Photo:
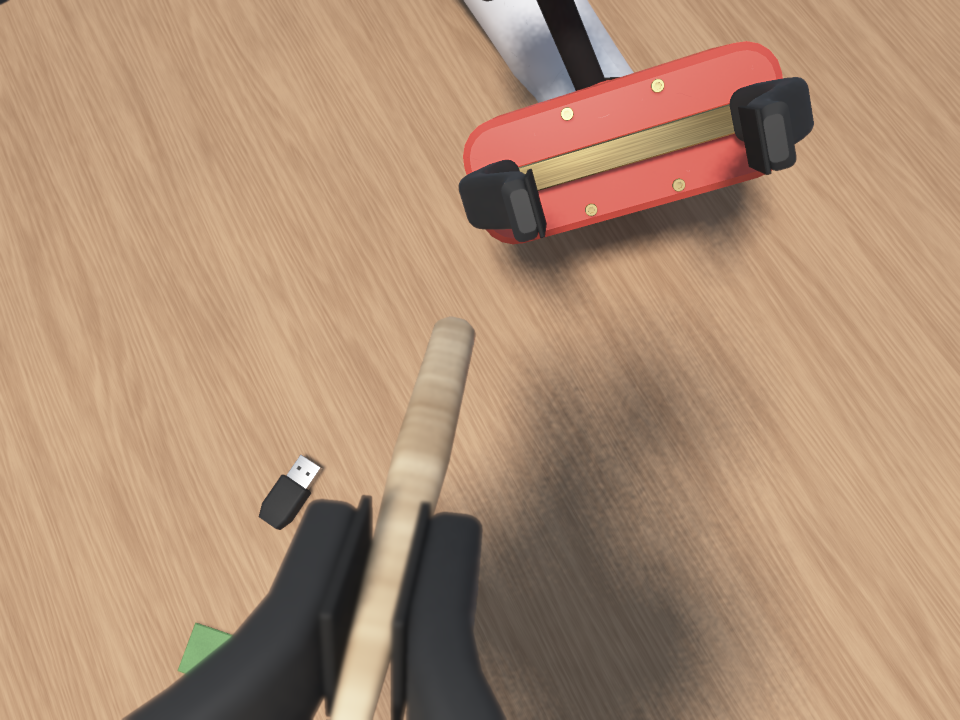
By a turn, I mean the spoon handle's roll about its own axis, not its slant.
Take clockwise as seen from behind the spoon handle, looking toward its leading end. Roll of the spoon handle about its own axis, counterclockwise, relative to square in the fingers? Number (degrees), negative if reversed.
-9
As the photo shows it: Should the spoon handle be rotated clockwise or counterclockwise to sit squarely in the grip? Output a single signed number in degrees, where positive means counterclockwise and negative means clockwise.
9
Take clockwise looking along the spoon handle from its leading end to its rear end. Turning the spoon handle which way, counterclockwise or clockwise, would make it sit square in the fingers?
Clockwise
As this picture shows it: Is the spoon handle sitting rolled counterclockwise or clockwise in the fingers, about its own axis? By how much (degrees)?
Clockwise, 9 deg
